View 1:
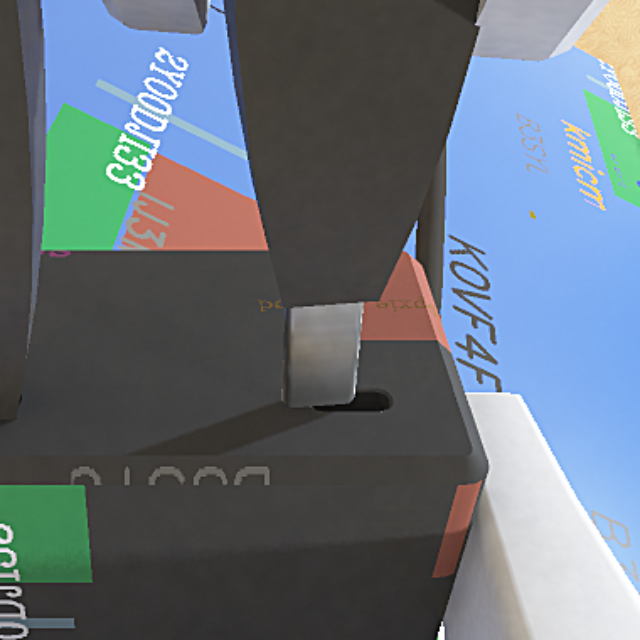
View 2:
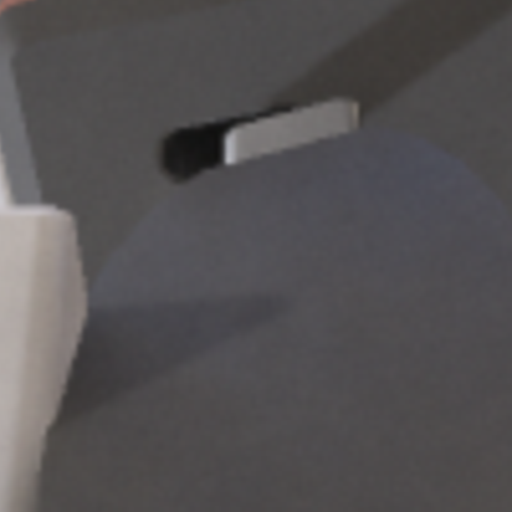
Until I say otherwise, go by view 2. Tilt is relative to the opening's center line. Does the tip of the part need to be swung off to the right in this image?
Yes.
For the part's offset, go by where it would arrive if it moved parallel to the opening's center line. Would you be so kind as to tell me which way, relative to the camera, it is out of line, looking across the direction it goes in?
Toward the camera
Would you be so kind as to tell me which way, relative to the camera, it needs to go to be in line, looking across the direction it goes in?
Away from the camera
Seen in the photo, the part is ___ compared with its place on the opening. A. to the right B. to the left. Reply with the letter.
A
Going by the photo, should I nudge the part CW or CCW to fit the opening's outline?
Nudge it 3° CW.
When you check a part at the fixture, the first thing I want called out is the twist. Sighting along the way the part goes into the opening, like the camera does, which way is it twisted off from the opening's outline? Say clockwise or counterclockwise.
counterclockwise
